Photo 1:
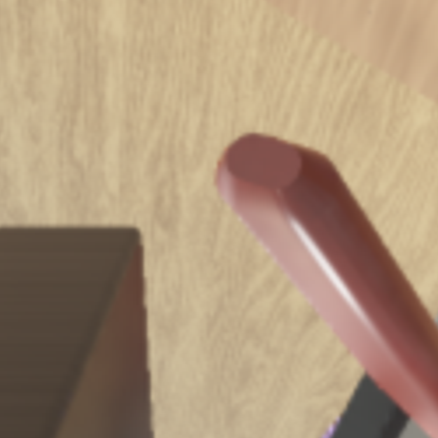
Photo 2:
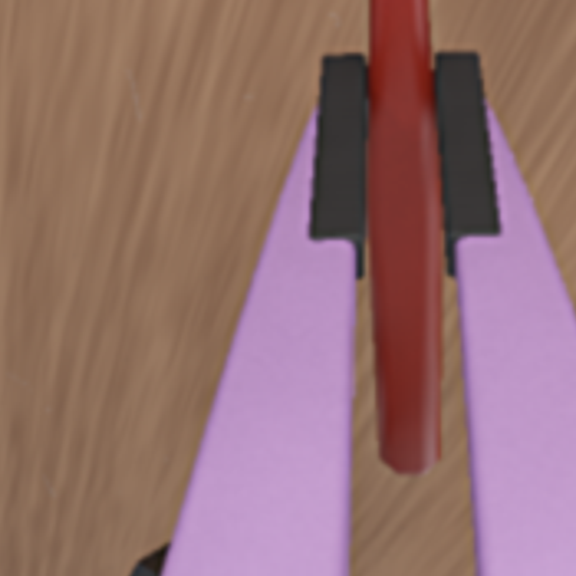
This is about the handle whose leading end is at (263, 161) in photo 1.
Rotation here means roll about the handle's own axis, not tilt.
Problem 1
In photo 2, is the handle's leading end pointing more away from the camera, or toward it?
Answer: away
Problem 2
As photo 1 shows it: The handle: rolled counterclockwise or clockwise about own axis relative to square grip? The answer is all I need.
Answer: counterclockwise
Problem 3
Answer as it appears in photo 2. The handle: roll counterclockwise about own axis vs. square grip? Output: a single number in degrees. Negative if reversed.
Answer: -6
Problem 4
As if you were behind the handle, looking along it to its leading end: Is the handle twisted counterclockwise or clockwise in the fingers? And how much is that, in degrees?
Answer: clockwise, 6 degrees
